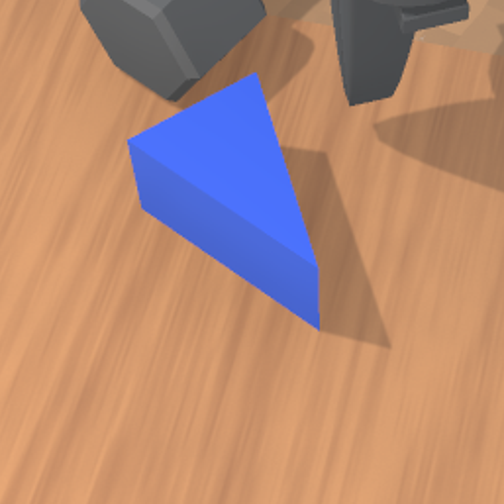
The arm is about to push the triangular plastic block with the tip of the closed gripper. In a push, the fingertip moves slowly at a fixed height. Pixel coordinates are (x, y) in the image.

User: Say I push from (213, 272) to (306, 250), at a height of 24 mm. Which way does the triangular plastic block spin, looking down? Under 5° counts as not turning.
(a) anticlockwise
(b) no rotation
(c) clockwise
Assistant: a
